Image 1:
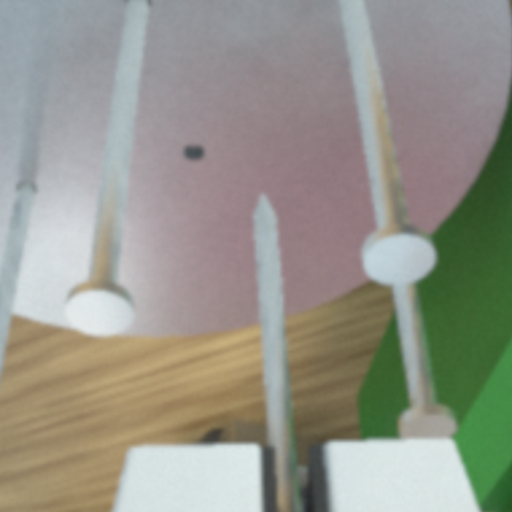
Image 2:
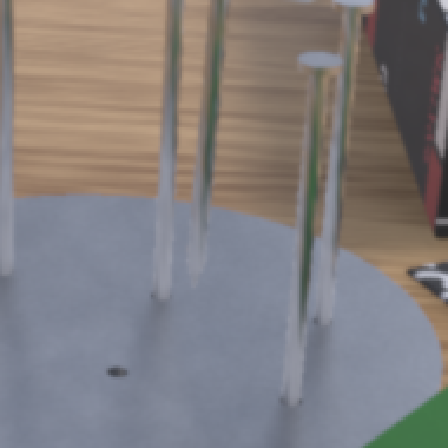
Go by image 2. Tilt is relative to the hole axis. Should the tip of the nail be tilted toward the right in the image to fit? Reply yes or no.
yes
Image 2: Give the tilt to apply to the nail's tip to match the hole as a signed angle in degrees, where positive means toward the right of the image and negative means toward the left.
+2°
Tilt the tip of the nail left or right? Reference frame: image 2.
Right
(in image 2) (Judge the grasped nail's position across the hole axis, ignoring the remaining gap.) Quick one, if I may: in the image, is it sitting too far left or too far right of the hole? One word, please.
right
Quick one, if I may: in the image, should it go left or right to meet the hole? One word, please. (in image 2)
left
